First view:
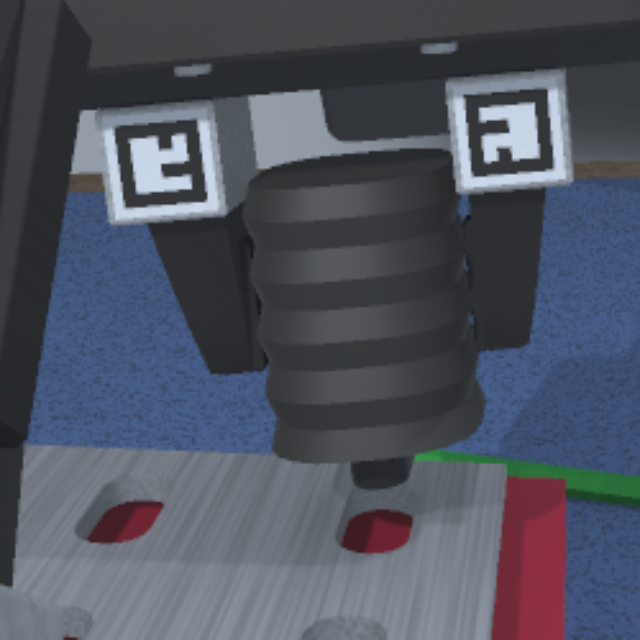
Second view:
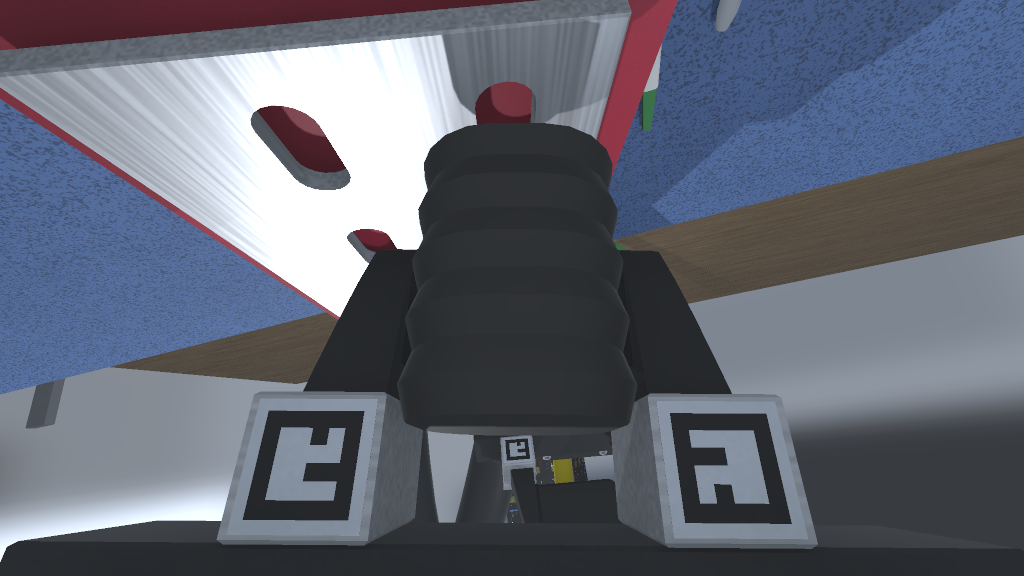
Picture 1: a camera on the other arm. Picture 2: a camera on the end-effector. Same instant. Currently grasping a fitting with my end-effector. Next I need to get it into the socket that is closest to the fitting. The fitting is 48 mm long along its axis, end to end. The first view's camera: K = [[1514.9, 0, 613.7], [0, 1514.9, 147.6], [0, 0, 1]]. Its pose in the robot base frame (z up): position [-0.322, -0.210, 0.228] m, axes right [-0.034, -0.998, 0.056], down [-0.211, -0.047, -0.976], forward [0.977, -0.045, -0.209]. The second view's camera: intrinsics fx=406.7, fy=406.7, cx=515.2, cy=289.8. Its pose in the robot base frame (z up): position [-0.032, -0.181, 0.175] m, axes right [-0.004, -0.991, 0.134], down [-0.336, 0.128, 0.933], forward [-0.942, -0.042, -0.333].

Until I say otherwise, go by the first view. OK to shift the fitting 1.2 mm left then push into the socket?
No. Swing the fitting's rear end 8° right and 5° closer to the camera, pivoting on its tip. Then make that move, and push it straight in.
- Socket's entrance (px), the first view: x=377, y=516
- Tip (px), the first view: x=386, y=465
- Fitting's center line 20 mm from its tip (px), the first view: x=372, y=342
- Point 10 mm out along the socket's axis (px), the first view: x=379, y=457
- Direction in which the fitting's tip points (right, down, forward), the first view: [0.09, 0.99, 0.15]
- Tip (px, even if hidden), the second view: x=518, y=166
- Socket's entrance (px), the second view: x=506, y=132
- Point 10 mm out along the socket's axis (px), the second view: x=513, y=174
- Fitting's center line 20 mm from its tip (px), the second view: x=517, y=258
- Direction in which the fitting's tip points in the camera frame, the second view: [0.01, -0.92, 0.40]
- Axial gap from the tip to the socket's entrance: 8.7 mm
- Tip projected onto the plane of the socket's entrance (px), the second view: x=512, y=130
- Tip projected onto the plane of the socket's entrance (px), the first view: x=385, y=515
